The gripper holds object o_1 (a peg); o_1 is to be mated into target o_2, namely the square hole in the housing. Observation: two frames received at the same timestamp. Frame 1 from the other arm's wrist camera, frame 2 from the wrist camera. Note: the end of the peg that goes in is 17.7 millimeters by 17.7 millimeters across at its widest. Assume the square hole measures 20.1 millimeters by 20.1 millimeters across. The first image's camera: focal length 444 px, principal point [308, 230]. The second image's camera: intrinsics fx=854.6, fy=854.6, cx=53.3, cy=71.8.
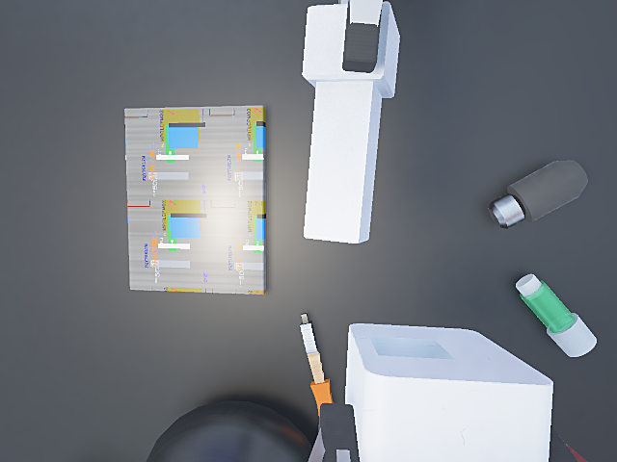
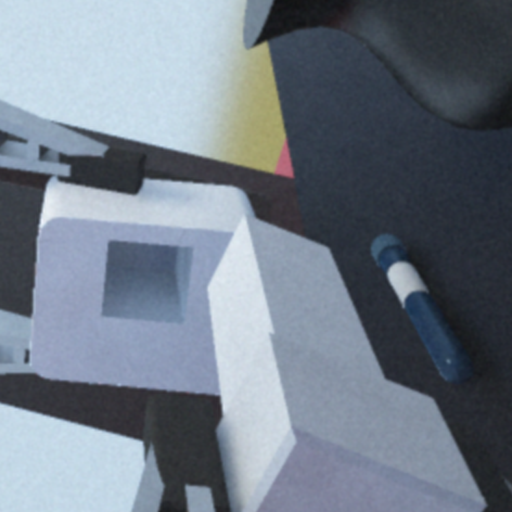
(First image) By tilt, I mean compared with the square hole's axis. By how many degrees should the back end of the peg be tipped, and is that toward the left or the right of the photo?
2°, toward the left.

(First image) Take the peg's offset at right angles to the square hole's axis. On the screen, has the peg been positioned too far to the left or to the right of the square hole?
It has been positioned too far to the left.

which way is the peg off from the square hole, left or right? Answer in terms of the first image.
left

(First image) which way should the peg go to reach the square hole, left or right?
right

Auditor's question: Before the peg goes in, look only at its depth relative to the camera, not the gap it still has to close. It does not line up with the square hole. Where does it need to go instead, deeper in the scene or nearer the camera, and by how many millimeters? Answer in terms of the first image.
Nearer the camera, 18 mm

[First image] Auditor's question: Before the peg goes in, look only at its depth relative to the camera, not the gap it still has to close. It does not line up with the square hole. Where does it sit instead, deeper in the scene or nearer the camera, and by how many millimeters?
Deeper in the scene, 18 mm

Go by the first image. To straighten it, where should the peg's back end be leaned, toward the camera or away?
It should be leaned away from the camera.
